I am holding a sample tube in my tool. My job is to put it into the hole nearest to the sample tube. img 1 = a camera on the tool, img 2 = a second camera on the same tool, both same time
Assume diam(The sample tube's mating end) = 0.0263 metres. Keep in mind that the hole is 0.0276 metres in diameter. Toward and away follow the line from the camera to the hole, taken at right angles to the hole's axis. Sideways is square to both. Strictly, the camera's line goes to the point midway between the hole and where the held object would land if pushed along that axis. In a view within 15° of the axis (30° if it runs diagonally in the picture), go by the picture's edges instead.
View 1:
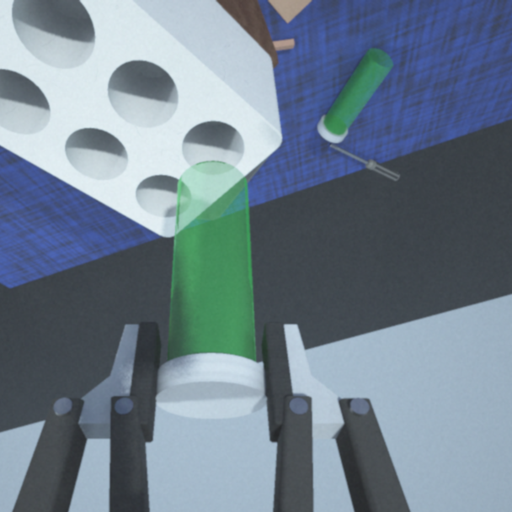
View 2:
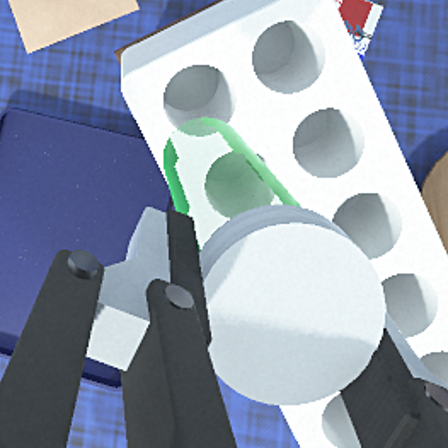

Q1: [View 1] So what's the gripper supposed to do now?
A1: Tilt the sample tube's tail end 2° toward the viewer, pivoting on its tip. Move the sample tube 10.2 mm away from the viewer. Then slide it straight in.
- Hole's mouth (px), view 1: x=213, y=149
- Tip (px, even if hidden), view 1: x=212, y=187
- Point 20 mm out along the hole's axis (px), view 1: x=213, y=180
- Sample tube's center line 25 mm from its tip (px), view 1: x=212, y=238
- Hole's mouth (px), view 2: x=199, y=100
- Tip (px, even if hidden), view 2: x=204, y=157
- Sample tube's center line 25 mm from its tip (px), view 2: x=219, y=186
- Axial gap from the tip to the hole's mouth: 35.6 mm
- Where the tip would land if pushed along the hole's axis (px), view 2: x=189, y=125
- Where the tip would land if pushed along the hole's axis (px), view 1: x=212, y=128
